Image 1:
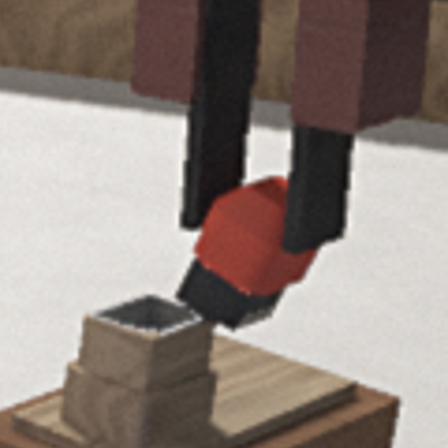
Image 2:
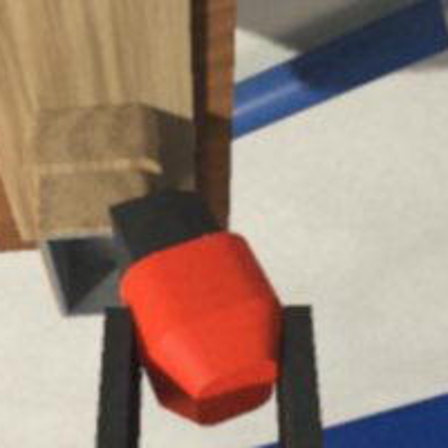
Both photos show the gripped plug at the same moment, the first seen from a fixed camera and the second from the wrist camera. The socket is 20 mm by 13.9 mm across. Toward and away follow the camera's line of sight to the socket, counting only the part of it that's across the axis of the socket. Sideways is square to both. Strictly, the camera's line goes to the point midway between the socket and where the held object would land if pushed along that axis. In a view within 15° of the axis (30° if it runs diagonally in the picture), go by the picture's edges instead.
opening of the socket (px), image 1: (150, 314)
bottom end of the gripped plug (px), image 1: (225, 306)
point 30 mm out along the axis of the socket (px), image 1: (172, 173)
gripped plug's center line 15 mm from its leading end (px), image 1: (257, 246)
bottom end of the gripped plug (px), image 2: (158, 236)
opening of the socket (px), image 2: (102, 276)
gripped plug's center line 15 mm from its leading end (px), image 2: (198, 317)
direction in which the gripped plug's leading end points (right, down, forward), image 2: [-0.38, -0.80, 0.47]
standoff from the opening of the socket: 2 mm
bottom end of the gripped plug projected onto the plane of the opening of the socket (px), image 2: (158, 224)
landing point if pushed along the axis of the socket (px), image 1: (224, 316)
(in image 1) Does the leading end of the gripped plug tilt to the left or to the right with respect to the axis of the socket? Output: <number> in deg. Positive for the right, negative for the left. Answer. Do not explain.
-15
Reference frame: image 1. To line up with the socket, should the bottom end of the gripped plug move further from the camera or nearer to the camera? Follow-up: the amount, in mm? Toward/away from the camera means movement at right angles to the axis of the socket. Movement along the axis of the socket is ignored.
5 mm nearer
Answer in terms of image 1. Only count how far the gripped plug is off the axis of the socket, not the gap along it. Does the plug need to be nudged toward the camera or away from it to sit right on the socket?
Toward it
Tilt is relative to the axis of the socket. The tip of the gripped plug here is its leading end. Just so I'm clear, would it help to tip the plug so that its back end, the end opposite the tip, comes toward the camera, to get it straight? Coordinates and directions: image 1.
No
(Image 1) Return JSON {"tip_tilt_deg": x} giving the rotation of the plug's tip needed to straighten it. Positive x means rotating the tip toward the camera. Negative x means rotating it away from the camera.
{"tip_tilt_deg": 9}
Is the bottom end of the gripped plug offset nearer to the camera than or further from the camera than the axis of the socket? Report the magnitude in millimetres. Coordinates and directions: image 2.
12 mm nearer
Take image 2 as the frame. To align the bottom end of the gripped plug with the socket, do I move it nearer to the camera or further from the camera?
further
